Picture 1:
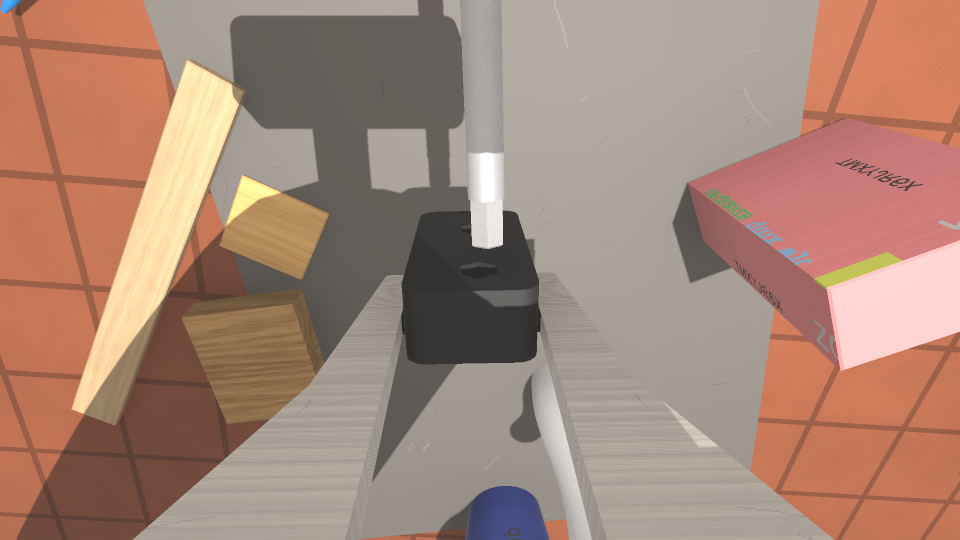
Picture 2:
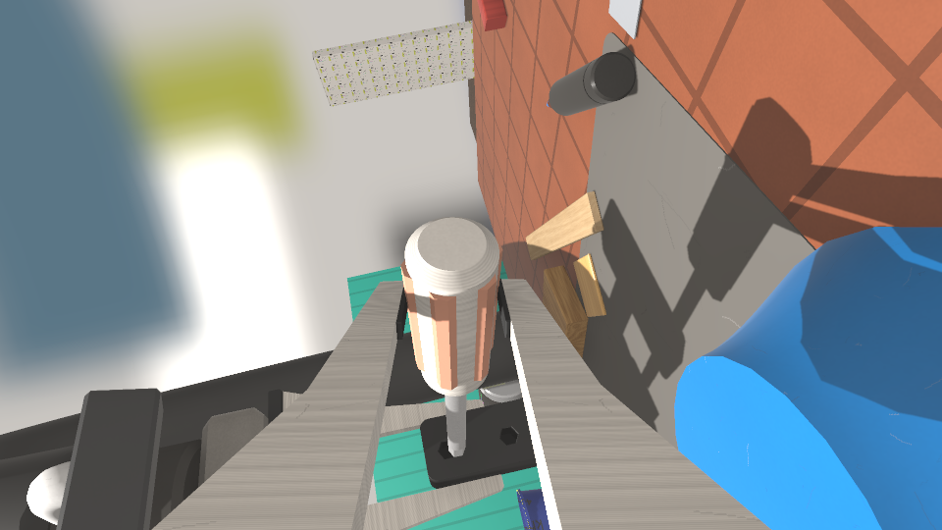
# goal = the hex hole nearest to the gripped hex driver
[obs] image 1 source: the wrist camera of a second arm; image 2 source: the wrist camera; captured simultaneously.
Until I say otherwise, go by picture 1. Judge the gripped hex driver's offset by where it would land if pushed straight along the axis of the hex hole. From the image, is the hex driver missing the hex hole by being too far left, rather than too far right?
No

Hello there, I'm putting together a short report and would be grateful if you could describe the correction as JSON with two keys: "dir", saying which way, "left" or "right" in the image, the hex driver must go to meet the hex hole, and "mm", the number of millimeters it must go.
{"dir": "left", "mm": 1.9}

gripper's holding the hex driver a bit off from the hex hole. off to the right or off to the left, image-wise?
to the right

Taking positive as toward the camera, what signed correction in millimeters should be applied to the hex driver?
+3.8 mm

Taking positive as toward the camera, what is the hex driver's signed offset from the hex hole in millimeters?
-3.8 mm
